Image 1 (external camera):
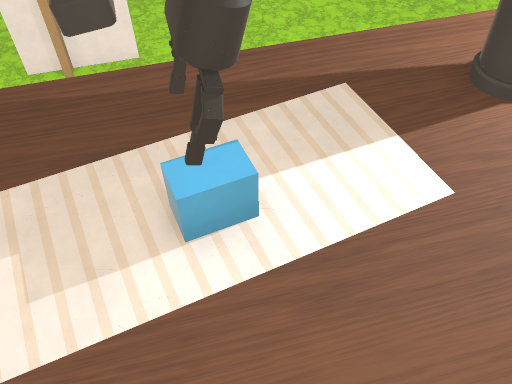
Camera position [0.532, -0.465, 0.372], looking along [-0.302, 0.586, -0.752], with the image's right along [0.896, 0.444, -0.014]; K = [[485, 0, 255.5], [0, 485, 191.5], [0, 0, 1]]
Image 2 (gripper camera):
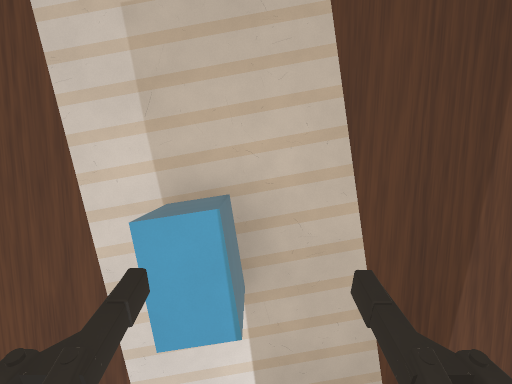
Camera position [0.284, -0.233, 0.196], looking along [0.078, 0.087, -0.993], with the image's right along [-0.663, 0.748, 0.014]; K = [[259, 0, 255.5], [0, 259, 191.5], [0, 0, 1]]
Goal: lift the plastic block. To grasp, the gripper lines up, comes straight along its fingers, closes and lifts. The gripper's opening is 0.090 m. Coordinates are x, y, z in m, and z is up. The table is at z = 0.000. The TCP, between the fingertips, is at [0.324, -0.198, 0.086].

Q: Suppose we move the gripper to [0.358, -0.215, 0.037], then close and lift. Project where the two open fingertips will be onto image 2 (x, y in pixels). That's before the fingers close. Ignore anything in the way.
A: [125, 268] and [267, 269]

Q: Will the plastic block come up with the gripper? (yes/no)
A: yes
